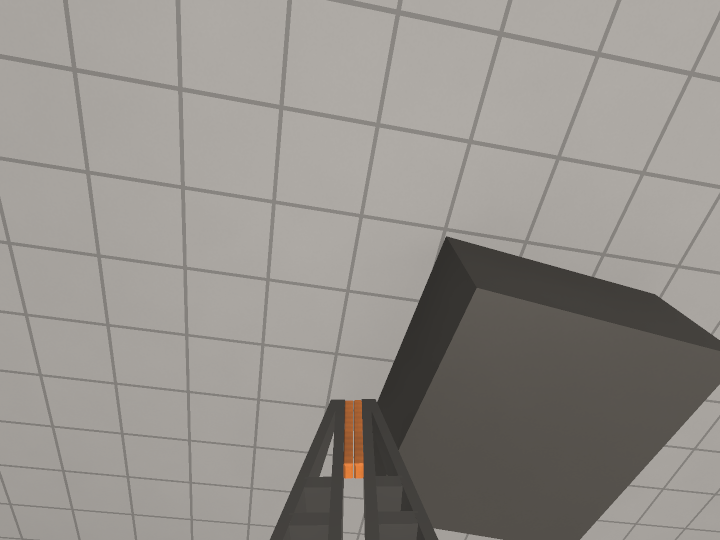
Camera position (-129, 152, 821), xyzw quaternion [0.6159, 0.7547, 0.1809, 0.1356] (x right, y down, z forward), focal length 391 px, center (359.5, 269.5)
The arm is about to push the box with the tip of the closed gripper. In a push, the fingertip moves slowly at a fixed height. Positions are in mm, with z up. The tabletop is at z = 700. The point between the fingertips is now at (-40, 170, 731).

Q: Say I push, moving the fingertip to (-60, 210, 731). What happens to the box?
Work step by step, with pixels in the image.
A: The push goes from (353, 406) to (498, 374).
In the image, it goes mostly right.
The center of mass is at (512, 404). Projected to the push's height, it's at (527, 435).
The push's line passes above the center of mass.
Pushing right, above the center of mass, turns it clockwise.
Answer: It slides, and turns clockwise by about 20° (seen from above).
